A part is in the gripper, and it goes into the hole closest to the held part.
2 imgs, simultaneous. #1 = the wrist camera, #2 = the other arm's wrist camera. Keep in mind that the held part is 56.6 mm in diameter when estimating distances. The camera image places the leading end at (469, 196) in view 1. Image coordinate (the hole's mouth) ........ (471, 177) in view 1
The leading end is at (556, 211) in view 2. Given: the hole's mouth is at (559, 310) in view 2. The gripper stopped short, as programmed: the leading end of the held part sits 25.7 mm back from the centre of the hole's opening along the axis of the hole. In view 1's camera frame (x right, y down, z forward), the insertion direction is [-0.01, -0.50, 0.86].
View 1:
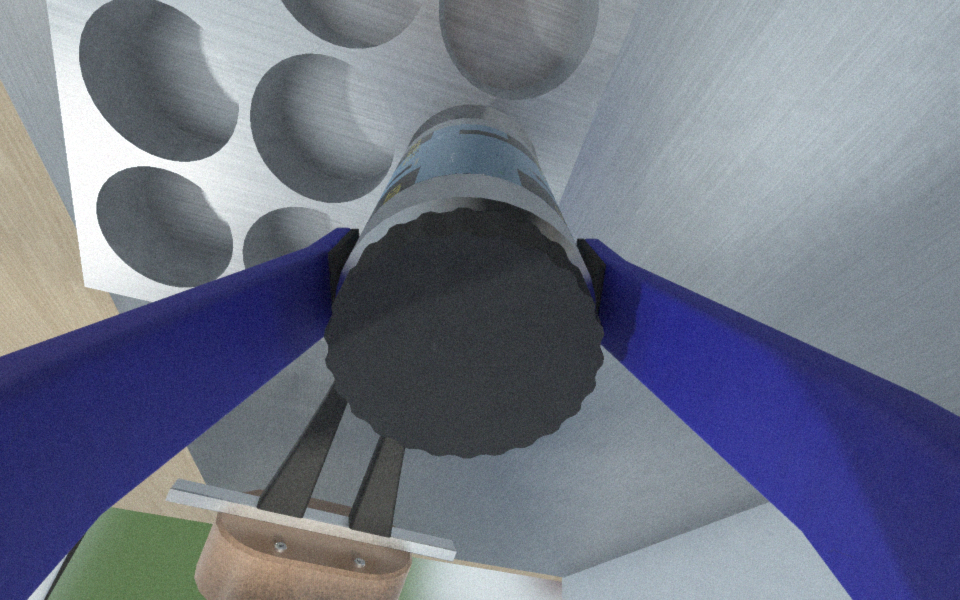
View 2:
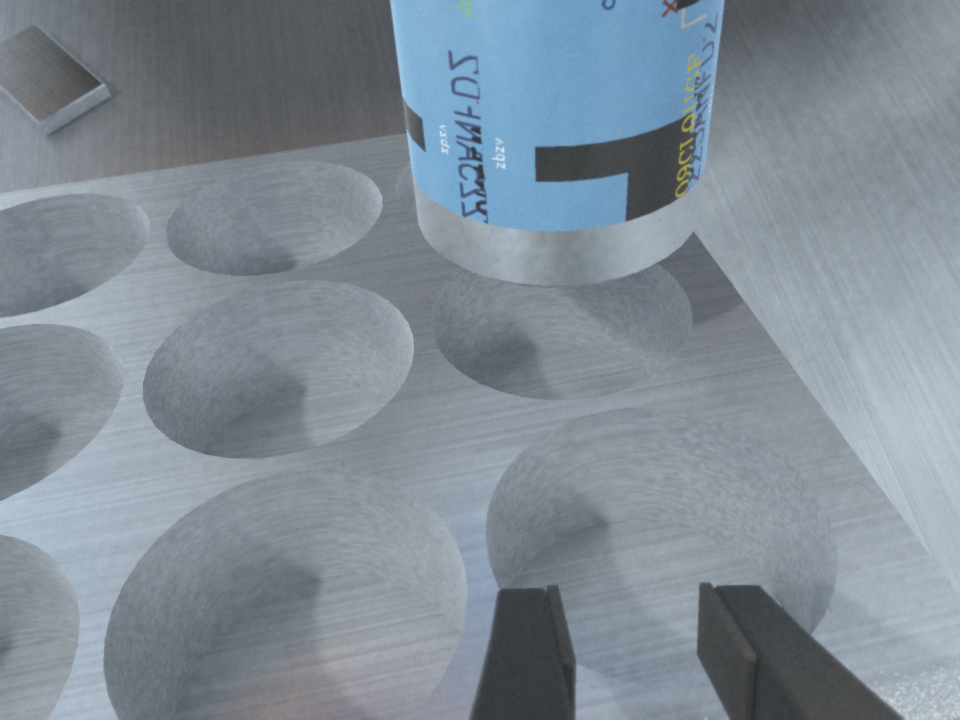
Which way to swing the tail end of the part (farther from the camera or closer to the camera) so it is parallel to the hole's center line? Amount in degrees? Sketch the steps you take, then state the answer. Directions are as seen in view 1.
If it were straight, the part would be seen about 18° from end-on
It's seen about 18° from end-on
Its tail end leans 18 - 18 = 0°
So: 0°
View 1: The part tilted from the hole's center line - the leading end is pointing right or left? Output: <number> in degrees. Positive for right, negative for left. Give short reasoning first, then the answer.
Leading end at (469, 196)
50 mm back along its center line: (467, 250)
If it were straight, that would be at (467, 250)
The difference has a component of 0.2 px right
At about 3.48 px/mm, that's 0.2 / 3.48 = 0.1 mm
Its tail end leans asin(0.1 / 50) = 0° that way
So: 0
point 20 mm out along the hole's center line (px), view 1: (470, 191)
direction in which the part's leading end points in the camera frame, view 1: [-0.01, -0.51, 0.86]
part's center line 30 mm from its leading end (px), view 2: (555, 69)
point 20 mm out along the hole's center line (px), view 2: (559, 234)
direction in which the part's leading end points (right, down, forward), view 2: [0.06, 0.76, 0.65]
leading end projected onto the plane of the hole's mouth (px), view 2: (557, 310)
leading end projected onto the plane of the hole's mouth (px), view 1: (469, 177)
